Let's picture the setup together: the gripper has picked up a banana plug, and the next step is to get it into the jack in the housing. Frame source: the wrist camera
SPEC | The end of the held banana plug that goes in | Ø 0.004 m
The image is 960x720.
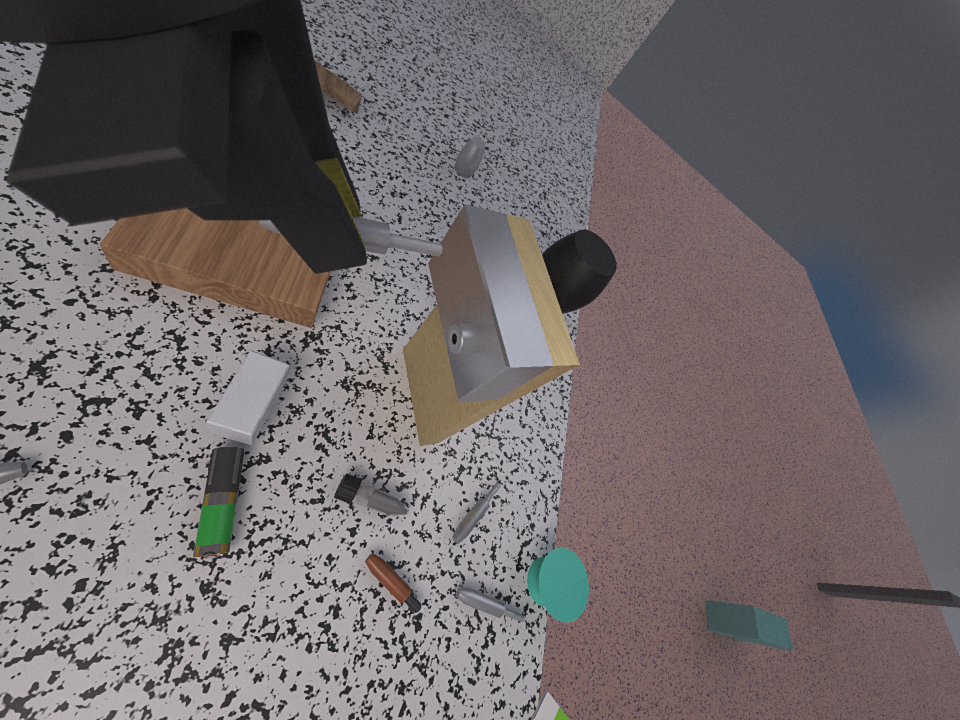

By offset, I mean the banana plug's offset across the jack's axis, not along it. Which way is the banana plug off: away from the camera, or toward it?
toward

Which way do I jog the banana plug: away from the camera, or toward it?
away

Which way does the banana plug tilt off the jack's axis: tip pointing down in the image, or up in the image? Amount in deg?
2.8 degrees down

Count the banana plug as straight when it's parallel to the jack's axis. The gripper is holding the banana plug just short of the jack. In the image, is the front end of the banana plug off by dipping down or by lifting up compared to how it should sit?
down

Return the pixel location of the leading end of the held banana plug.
x=441, y=250

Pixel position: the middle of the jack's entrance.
x=454, y=338

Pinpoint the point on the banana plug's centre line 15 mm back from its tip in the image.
x=395, y=241

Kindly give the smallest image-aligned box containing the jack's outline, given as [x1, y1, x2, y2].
[451, 333, 457, 344]

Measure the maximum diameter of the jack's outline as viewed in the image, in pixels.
11

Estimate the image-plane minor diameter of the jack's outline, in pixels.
5

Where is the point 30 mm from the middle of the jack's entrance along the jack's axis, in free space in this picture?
x=377, y=338

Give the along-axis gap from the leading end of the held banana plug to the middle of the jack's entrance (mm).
14.5

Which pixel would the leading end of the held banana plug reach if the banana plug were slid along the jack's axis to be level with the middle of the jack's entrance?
x=479, y=256

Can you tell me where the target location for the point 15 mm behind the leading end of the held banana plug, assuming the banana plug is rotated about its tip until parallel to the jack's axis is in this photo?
x=396, y=243
